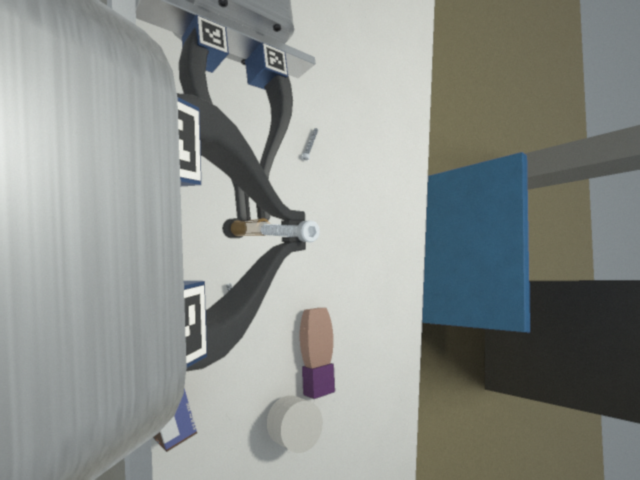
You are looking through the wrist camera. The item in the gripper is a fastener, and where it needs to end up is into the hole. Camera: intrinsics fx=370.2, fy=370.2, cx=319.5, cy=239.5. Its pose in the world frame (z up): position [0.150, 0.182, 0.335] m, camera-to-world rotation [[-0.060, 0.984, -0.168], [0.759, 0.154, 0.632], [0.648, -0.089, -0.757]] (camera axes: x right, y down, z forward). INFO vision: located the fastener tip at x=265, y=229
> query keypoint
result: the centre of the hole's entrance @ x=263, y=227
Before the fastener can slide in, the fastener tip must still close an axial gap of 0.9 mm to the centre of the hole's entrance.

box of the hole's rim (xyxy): [258, 221, 269, 233]
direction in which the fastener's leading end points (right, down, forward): [-0.57, -0.04, 0.82]
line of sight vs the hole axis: 31 degrees
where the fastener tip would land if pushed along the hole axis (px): x=264, y=229
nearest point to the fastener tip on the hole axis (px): x=264, y=227
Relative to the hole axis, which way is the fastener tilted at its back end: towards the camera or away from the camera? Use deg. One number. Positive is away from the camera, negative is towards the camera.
-6
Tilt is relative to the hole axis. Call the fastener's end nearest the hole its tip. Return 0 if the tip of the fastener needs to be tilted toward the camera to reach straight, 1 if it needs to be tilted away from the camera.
0
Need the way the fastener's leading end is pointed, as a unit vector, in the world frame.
[-0.15, 0.08, -0.99]
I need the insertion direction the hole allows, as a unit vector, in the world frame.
[-0.09, -0.01, -1.00]
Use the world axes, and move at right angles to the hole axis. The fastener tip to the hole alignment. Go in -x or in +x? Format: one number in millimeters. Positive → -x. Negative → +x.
1.1
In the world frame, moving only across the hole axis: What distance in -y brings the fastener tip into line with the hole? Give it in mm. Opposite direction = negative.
0.5
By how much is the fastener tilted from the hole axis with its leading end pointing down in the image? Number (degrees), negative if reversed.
-2
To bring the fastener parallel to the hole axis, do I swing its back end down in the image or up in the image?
up
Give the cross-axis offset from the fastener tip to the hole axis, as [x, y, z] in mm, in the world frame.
[-1.1, -0.5, 0.1]
